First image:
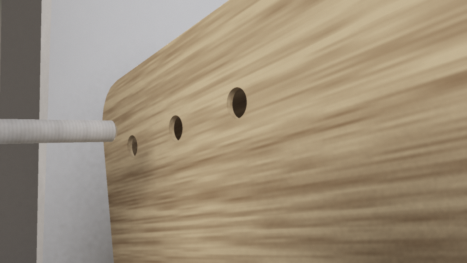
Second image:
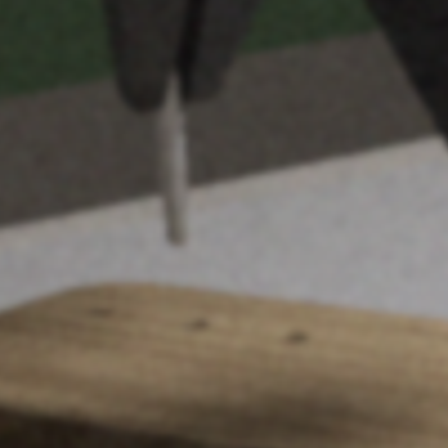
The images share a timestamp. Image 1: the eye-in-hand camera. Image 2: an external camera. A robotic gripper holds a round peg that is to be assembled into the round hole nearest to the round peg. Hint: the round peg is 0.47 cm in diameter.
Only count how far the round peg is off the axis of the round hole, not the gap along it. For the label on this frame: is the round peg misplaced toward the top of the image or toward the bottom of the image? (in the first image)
Bottom

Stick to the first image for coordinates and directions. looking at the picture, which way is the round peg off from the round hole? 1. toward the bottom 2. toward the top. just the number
1
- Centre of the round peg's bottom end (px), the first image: (114, 131)
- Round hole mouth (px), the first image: (175, 128)
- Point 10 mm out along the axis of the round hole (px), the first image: (137, 128)
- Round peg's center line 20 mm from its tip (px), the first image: (15, 131)
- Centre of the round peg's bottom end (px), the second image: (180, 243)
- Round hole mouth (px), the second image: (192, 325)
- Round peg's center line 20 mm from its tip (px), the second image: (168, 134)
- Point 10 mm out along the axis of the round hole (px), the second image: (187, 272)
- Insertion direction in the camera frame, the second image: [0.04, 0.97, 0.25]
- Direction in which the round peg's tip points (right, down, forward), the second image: [0.05, 0.97, 0.25]
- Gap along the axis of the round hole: 16 mm
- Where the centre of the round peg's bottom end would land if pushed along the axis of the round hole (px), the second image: (188, 326)
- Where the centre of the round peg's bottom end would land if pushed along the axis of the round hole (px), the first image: (174, 131)
